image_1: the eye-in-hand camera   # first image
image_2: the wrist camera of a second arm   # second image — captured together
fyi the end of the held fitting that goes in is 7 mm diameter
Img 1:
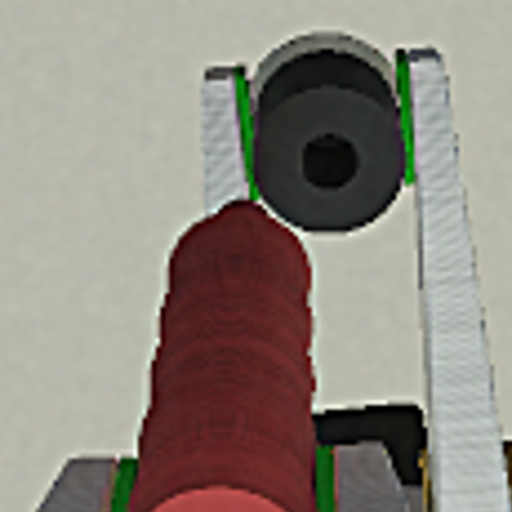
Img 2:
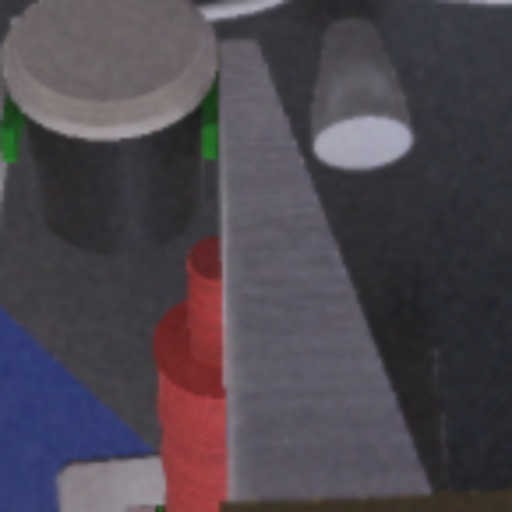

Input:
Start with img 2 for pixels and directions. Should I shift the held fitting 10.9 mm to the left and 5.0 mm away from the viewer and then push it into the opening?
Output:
Yes. It's already straight, so go ahead.
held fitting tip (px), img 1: (243, 224)
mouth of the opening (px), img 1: (329, 162)
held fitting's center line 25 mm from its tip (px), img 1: (237, 303)
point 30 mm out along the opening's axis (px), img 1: (334, 247)
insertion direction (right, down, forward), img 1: [-0.03, -0.44, 0.90]
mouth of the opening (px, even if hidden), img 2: (120, 189)
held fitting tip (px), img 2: (217, 258)
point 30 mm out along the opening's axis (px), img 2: (132, 338)
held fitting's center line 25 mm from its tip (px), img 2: (218, 375)
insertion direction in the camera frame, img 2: [0.00, -0.74, -0.67]
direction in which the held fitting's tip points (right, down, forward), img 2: [0.00, -0.74, -0.67]
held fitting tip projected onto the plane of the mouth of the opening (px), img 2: (217, 218)
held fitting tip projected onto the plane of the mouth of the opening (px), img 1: (244, 204)
